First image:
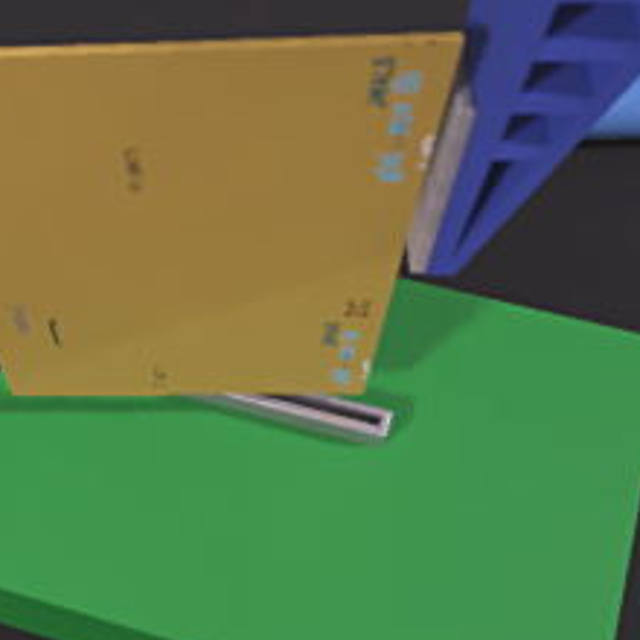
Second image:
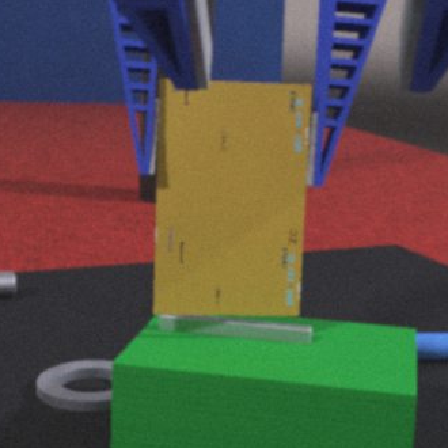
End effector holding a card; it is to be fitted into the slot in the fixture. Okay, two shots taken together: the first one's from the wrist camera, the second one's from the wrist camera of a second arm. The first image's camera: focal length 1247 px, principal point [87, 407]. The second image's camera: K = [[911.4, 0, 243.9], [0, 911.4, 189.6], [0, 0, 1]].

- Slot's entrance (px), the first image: [208, 376]
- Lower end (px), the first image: [185, 392]
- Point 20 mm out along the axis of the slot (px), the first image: [207, 323]
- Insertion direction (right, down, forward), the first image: [0.10, 0.36, 0.93]
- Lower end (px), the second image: [226, 315]
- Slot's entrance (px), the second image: [235, 320]
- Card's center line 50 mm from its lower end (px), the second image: [232, 182]
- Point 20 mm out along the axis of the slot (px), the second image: [237, 269]
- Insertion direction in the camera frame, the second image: [-0.04, 0.98, 0.17]
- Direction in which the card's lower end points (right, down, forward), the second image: [-0.04, 0.98, 0.18]
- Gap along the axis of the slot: 3.5 mm
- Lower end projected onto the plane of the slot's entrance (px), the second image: [226, 324]
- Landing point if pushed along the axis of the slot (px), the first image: [186, 400]
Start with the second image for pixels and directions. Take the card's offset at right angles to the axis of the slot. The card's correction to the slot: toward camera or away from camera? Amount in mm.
Away from camera, 4.4 mm.
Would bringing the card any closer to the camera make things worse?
Yes
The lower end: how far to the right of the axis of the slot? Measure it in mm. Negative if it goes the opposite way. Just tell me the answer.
-3.2
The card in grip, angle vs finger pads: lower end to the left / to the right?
Right
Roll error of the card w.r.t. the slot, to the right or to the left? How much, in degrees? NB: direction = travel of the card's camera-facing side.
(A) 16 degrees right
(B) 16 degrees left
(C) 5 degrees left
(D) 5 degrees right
A
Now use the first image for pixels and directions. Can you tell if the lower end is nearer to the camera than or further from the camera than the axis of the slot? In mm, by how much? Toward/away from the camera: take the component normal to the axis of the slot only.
Nearer, 3.9 mm
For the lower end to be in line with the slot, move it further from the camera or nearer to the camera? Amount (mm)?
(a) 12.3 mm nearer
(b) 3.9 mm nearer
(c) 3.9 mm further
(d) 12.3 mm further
c
